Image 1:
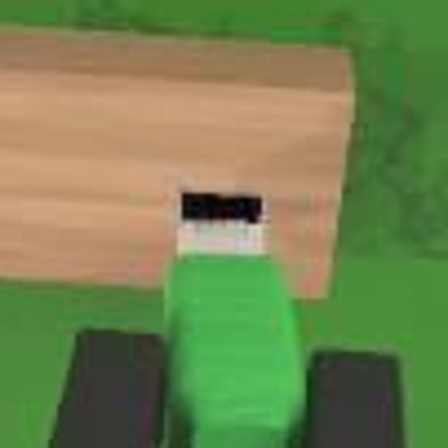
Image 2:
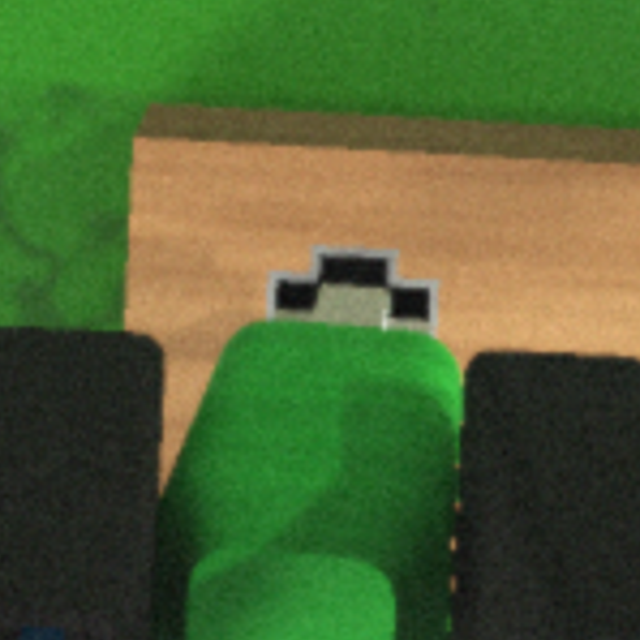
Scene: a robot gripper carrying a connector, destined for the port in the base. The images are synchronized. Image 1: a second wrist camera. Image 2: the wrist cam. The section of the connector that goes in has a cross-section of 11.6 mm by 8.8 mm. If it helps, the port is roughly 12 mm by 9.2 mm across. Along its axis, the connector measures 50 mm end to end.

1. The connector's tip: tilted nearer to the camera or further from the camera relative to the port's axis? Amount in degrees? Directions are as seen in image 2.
1 deg nearer

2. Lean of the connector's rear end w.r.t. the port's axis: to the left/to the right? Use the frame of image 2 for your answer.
Left

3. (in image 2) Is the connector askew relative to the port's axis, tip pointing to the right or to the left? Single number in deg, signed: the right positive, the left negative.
4
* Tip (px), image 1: x=219, y=241
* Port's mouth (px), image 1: x=221, y=214
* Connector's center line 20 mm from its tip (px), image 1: x=225, y=314
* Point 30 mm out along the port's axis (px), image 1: x=214, y=326
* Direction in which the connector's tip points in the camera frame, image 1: [-0.03, -0.65, 0.76]
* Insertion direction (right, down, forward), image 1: [0.04, -0.66, 0.75]
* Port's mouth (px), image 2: x=350, y=328
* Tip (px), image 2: x=352, y=357
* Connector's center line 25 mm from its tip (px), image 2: x=326, y=473
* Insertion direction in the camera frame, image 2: [0.04, -0.05, 1.00]
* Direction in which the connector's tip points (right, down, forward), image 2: [0.12, -0.07, 0.99]
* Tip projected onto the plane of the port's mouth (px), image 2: x=351, y=329
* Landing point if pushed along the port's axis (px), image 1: x=220, y=214

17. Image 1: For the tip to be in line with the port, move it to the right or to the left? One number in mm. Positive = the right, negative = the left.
0.0
